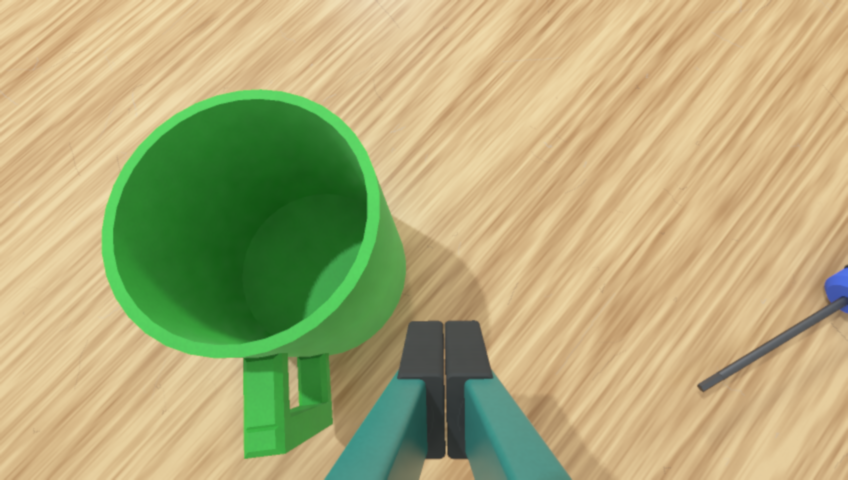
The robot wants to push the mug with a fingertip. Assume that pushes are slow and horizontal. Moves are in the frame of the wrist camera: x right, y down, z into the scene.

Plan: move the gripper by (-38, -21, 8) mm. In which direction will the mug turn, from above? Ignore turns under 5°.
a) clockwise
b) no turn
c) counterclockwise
b

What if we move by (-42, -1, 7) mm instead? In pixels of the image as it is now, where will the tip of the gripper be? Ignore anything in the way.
(304, 343)

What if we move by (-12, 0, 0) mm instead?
(402, 353)

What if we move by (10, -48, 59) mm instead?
(462, 204)
